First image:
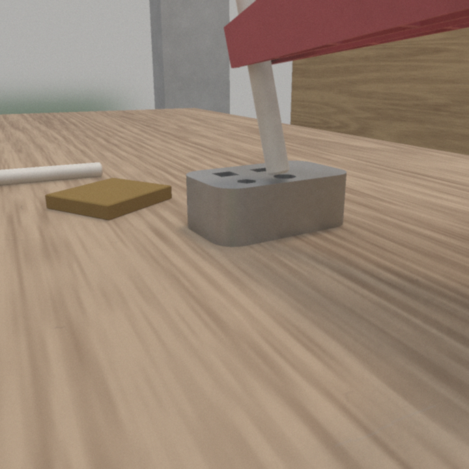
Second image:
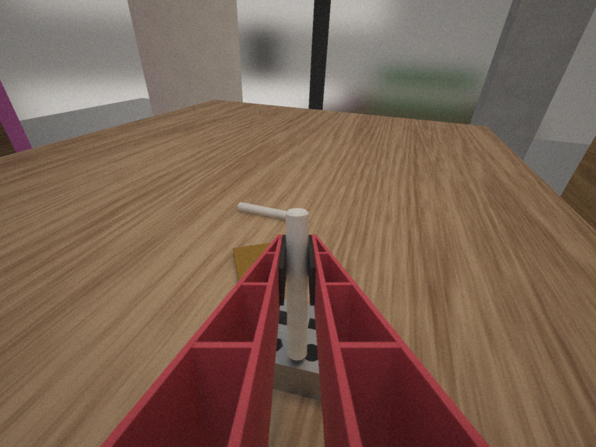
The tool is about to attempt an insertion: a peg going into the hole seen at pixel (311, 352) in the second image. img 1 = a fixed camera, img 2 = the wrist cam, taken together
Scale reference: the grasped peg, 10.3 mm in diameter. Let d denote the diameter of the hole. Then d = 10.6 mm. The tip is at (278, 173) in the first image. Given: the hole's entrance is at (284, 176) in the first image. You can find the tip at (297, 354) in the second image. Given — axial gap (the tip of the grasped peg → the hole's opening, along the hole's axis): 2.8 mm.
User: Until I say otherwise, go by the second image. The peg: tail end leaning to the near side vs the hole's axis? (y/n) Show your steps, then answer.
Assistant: If it were straight, the peg would be seen about 33° from end-on
It's seen about 47° from end-on
Its tail end leans 47 - 33 = 14° to the far side, so its tip points to the near side
So: No
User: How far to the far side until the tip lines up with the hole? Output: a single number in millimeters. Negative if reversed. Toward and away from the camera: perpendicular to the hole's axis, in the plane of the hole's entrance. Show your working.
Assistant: The second image: tip at (297, 354), hole at (311, 352)
The first image: tip at (278, 173), hole at (284, 176)
Let g be the gap along the axis, d the offset away from the second image's camera, and s the offset to the right in the second image
s ≈ -7.6 mm
In the second image it looks -2.0 mm out along the axis: 0.56 g + 0.83 d + 0.03 s = -2.0
In the first image it looks 1.1 mm out along the axis: 0.98 g + 0.14 d + 0.14 s = 1.1
Solving: g = 2.8 mm, d = -4.0 mm
So: 4.0
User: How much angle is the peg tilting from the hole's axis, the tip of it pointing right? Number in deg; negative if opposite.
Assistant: 3
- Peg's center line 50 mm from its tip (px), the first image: (258, 58)
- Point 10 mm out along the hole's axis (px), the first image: (285, 154)
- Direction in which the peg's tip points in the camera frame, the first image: [0.19, 0.97, 0.16]
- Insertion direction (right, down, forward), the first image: [0.00, 0.95, 0.32]
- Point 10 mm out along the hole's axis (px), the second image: (312, 341)
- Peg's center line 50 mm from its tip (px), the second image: (297, 270)
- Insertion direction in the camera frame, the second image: [-0.04, 0.85, 0.53]
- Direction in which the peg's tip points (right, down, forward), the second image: [0.00, 0.95, 0.32]
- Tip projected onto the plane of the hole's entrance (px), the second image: (297, 357)
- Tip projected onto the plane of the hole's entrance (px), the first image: (278, 179)
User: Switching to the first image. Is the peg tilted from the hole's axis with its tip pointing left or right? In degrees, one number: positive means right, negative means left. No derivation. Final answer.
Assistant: 12
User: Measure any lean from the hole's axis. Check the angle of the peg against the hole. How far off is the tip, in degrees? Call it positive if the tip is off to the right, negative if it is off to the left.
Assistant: +12°
